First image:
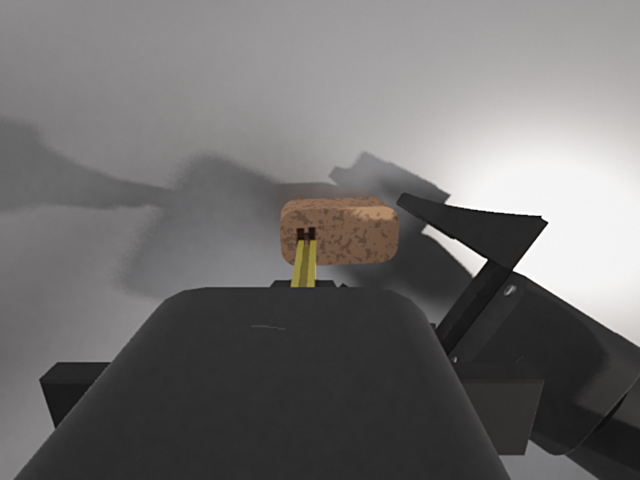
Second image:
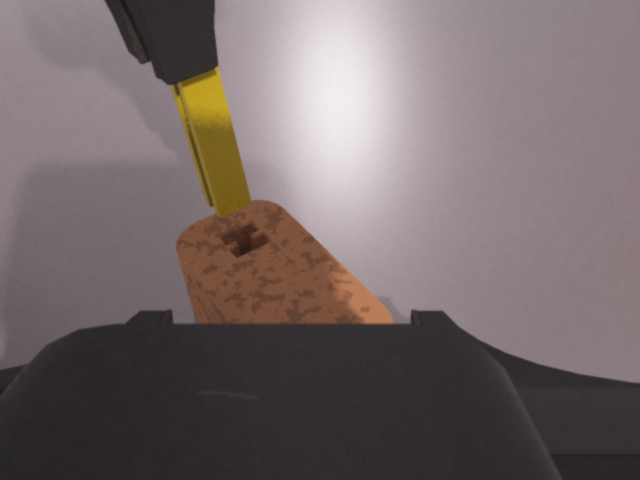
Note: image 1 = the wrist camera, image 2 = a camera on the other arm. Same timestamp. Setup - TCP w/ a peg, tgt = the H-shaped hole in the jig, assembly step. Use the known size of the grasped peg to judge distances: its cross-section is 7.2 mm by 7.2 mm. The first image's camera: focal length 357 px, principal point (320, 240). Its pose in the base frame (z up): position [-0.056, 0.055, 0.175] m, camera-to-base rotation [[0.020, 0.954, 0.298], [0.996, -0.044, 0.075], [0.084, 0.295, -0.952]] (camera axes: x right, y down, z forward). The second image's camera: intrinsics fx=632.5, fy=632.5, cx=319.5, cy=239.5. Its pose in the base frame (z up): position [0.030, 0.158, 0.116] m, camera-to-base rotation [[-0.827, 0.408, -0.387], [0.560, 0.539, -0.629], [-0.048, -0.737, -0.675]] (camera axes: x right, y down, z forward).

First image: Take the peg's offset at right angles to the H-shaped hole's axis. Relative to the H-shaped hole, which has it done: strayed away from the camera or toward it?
away

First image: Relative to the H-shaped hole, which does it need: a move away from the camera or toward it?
toward

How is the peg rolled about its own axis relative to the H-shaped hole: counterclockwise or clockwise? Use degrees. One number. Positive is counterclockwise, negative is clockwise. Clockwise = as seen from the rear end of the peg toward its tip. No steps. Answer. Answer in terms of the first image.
-1

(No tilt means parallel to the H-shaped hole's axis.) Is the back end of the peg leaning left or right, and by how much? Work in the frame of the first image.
Left, 5°

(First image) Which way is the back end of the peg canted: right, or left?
It's canted left.

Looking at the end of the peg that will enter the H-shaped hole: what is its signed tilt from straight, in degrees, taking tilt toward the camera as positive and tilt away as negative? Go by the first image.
2°
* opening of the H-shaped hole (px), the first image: (306, 237)
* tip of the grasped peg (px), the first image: (307, 248)
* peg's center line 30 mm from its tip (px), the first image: (304, 280)
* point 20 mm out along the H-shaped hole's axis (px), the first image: (309, 251)
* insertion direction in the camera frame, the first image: [-0.08, -0.30, 0.95]
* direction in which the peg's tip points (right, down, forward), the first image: [0.00, -0.34, 0.94]
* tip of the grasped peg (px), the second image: (229, 204)
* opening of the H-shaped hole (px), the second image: (243, 238)
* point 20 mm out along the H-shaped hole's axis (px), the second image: (230, 164)
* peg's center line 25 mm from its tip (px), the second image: (198, 95)
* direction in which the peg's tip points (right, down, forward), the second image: [0.13, 0.76, 0.63]
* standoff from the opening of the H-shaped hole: 10.4 mm
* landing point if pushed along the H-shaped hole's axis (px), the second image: (236, 241)
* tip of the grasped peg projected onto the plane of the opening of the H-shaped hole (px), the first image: (306, 240)
